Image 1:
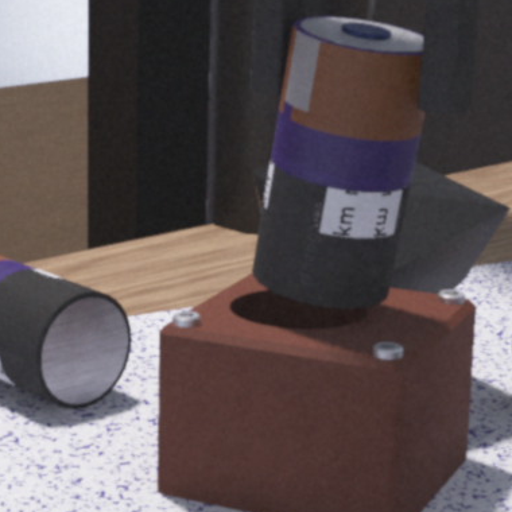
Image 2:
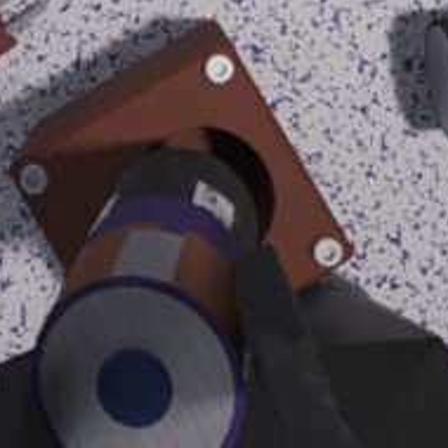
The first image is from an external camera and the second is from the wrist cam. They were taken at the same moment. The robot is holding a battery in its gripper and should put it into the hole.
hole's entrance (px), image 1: [298, 308]
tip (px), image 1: [320, 282]
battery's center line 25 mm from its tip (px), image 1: [338, 183]
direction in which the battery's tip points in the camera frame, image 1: [-0.13, 0.93, 0.35]
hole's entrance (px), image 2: [202, 199]
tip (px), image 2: [182, 221]
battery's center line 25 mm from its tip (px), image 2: [166, 273]
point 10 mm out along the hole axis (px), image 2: [204, 214]
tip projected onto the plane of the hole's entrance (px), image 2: [181, 209]
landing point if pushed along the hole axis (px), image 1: [318, 311]

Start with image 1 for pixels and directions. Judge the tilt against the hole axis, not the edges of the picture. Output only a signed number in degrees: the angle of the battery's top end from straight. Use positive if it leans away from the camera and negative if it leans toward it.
-4

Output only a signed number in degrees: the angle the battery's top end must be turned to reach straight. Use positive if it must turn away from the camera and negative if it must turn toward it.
4

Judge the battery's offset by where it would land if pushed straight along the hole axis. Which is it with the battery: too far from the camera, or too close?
Too close to the camera, 2.3 mm.

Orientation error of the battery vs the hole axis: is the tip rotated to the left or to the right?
left

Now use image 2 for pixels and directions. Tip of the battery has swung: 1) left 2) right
2

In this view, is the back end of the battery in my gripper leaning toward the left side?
Yes
